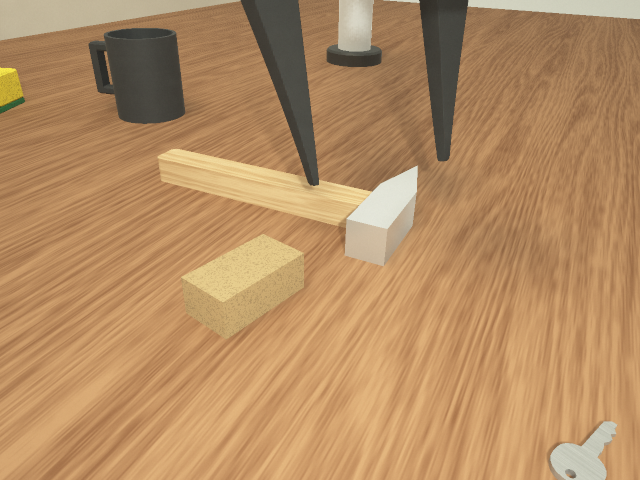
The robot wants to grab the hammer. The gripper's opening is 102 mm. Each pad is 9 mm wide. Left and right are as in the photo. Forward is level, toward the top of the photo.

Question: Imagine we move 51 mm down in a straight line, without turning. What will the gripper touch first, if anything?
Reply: The table
